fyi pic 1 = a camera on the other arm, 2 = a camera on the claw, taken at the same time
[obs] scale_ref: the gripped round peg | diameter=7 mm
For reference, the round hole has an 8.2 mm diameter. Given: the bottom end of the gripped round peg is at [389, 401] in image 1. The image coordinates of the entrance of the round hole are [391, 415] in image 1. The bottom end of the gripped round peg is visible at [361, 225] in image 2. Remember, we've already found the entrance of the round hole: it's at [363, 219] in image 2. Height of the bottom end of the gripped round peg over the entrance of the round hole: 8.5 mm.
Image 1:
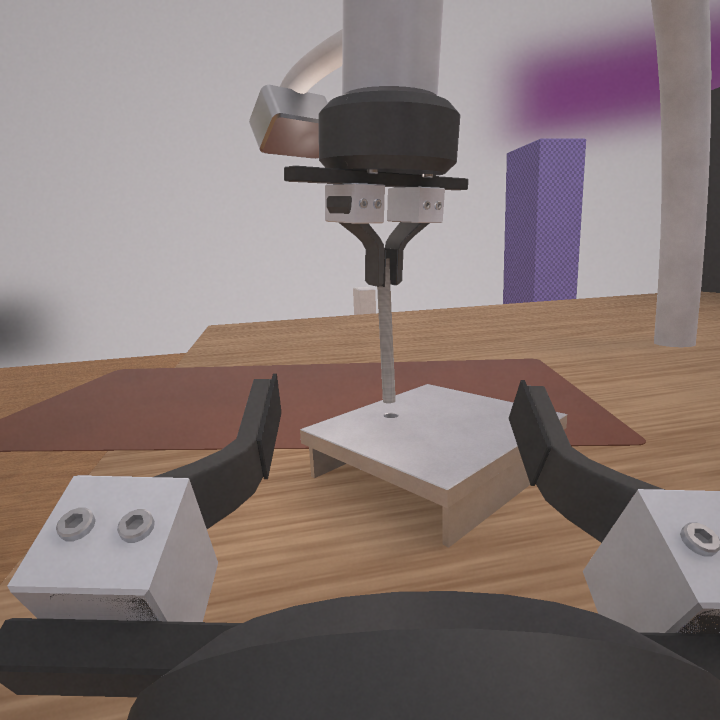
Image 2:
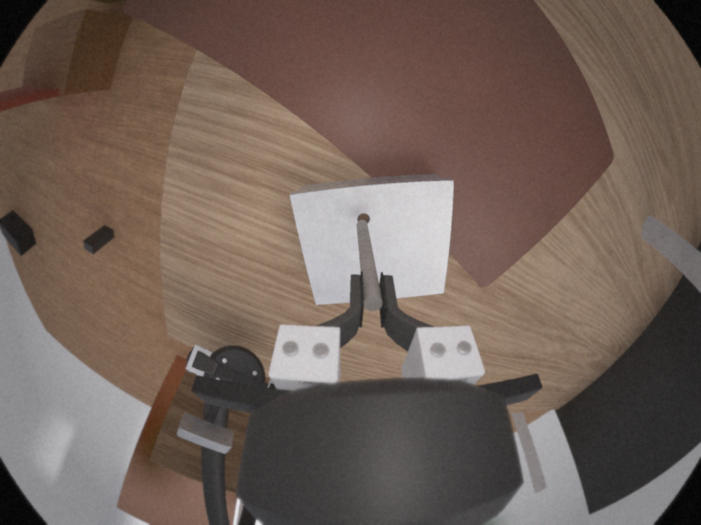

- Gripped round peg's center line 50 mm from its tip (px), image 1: [384, 310]
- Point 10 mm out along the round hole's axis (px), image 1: [390, 398]
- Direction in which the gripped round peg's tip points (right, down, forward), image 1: [0.06, 0.98, 0.18]
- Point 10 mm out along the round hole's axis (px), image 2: [364, 225]
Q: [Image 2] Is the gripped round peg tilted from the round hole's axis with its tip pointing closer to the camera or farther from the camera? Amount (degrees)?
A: Farther, 2 deg
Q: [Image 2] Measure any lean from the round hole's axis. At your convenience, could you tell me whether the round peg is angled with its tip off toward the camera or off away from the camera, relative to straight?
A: Away
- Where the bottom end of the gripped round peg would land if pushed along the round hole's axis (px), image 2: [361, 219]
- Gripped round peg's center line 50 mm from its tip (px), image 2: [367, 265]
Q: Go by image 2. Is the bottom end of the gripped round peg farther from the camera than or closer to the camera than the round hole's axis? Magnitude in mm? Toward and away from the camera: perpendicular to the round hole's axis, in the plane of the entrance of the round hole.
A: 0 mm
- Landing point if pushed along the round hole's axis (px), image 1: [389, 416]
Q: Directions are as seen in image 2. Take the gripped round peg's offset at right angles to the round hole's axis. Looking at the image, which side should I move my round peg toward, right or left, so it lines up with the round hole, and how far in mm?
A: Right, 1 mm
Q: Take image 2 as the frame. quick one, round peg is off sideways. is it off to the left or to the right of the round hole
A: to the left
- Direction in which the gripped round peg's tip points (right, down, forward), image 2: [-0.01, -0.50, 0.87]
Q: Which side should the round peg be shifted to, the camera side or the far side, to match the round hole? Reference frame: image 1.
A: The far side, 1 mm.
